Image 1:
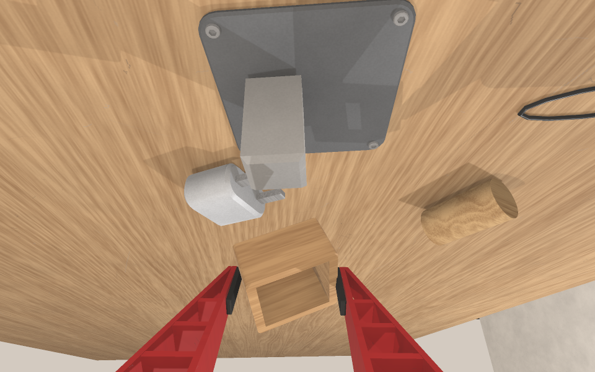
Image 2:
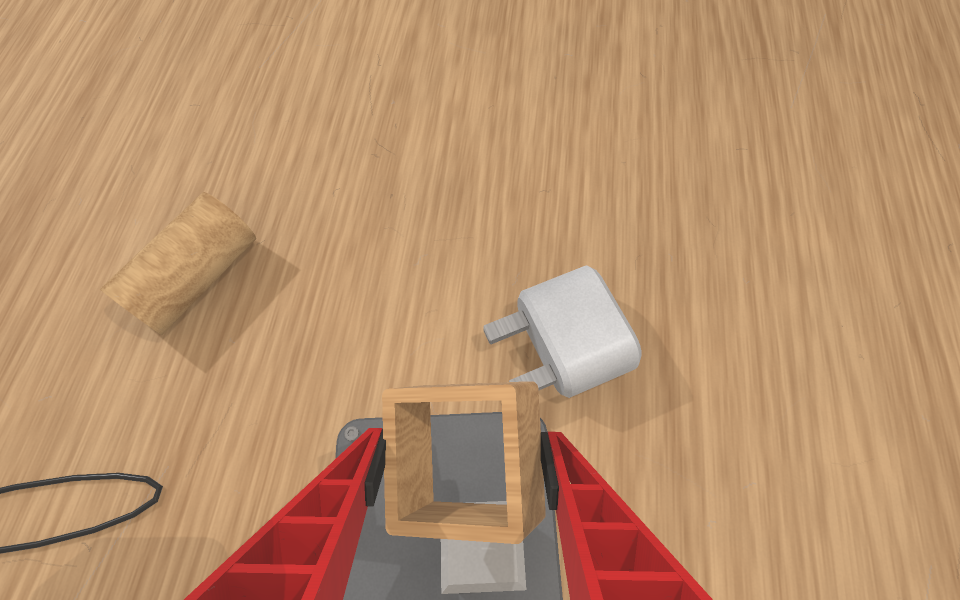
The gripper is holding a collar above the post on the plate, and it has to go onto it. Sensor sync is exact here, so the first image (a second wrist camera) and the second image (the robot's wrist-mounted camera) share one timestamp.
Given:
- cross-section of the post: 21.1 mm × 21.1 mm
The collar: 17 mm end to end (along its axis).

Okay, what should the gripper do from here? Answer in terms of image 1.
Swing the collar's back end 19° left and 20° to the far side, pivoting on its leading end. Twist it 3° counterclockwise, as seen from its back end. Shift the collar 0.15 cm left and 1.97 cm to the near side. Then guide it straight on.
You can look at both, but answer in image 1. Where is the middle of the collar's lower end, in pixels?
(279, 257)
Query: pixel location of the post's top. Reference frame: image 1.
(275, 176)
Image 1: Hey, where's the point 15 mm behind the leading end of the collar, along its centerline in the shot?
(294, 290)
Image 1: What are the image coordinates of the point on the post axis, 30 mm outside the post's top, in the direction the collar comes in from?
(275, 260)
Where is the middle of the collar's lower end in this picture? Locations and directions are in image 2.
(478, 449)
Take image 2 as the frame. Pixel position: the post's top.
(481, 545)
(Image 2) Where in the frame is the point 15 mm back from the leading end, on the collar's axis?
(452, 460)
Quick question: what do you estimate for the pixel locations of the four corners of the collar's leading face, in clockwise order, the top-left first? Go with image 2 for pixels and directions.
(418, 385), (538, 380), (546, 520), (422, 514)
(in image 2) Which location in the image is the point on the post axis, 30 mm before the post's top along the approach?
(478, 541)
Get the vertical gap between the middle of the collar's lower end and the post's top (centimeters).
2.24 cm
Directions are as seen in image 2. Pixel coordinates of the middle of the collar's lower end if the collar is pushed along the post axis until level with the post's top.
(480, 464)
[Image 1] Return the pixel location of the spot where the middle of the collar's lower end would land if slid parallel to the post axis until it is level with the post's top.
(279, 203)
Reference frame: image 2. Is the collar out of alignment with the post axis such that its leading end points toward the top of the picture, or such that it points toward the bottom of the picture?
up
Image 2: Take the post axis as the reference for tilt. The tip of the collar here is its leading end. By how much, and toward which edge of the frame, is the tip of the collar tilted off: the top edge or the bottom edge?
18° toward the top edge
